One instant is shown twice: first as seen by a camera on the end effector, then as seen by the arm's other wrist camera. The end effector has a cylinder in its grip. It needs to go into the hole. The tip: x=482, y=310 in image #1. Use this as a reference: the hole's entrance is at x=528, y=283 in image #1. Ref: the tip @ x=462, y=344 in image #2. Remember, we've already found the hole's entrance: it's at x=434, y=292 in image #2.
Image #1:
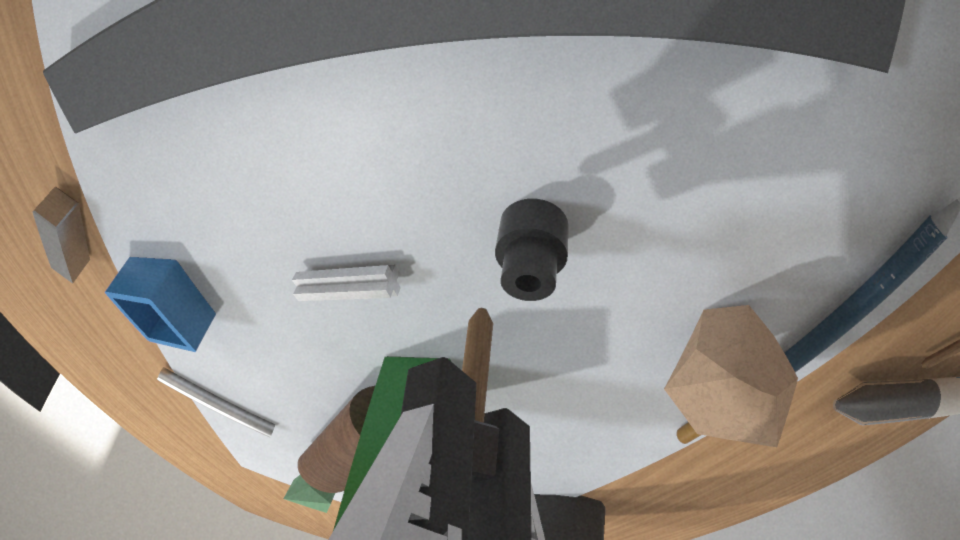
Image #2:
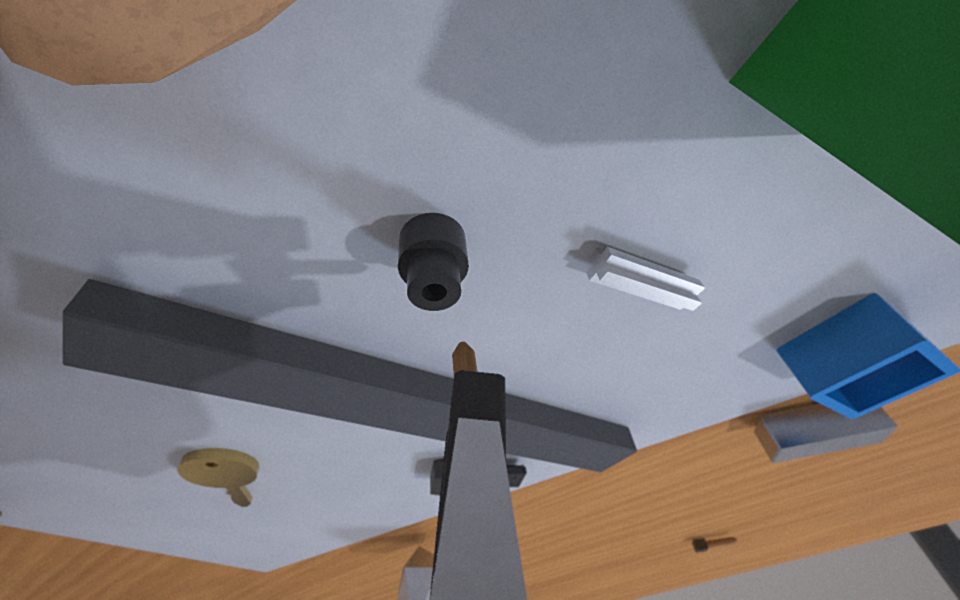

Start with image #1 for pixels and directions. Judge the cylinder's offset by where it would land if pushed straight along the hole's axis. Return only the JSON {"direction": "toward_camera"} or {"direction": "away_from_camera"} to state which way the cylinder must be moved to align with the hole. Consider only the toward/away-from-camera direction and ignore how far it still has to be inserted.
{"direction": "away_from_camera"}
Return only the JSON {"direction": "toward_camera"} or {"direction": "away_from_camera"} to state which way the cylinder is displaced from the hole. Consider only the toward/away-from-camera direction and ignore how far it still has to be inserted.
{"direction": "toward_camera"}
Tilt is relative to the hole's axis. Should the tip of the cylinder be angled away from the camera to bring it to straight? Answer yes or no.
yes
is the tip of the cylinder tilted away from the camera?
no
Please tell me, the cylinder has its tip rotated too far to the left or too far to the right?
Too far to the left.
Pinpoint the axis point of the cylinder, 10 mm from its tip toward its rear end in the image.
x=476, y=362
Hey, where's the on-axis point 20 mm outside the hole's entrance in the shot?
x=517, y=378
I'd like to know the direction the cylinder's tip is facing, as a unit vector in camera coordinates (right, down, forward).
[0.10, -0.79, 0.60]
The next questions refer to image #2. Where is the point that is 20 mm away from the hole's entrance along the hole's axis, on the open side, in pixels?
x=437, y=381
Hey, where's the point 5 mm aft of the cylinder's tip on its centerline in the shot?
x=464, y=364
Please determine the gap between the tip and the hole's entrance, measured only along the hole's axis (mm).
8 mm
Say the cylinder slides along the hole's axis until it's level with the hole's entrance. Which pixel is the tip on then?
x=459, y=311
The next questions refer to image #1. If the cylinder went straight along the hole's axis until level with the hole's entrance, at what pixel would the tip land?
x=489, y=273
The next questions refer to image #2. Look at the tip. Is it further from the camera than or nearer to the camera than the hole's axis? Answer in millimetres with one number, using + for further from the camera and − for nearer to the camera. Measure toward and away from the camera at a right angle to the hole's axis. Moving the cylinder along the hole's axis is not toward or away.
6
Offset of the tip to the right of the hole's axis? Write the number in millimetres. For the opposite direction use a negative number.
5
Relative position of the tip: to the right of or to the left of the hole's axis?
right
